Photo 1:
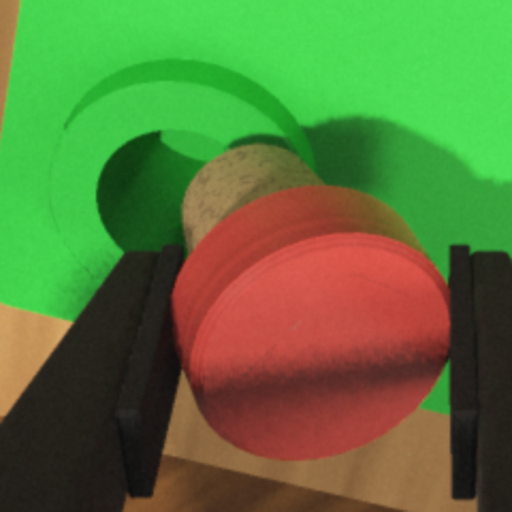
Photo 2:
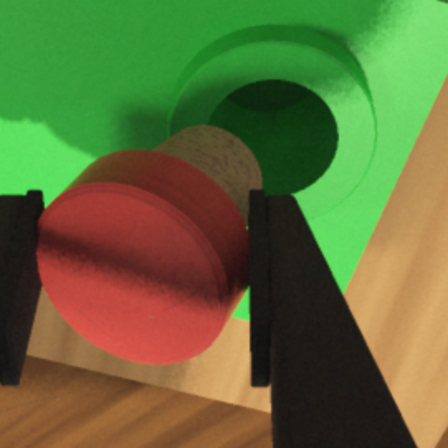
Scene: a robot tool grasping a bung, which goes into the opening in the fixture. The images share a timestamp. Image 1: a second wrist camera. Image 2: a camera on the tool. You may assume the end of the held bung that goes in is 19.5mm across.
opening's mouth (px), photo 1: [180, 205]
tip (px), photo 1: [250, 207]
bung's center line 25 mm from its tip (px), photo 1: [315, 331]
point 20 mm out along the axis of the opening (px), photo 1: [154, 301]
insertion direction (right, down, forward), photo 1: [0.02, -0.60, 0.80]
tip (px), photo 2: [211, 174]
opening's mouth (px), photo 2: [271, 140]
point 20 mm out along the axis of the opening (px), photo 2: [276, 212]
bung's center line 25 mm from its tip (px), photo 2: [140, 262]
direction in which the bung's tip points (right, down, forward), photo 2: [0.37, -0.53, 0.76]
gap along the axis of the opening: 5.1 mm
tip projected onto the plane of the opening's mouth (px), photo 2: [211, 157]
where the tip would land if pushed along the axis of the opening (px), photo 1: [255, 184]
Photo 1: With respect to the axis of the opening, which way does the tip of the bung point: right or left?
left
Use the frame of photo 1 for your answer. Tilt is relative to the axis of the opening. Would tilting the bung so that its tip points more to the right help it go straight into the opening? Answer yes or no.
yes
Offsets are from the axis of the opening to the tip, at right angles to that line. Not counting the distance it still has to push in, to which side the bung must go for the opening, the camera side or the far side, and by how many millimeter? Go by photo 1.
To the far side, 5.2 mm.
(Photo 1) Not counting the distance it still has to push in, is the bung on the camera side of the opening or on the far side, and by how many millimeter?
On the camera side, 5.2 mm.
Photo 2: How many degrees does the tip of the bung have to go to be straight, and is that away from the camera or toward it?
2°, toward the camera
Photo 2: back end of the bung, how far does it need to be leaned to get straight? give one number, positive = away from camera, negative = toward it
+2°
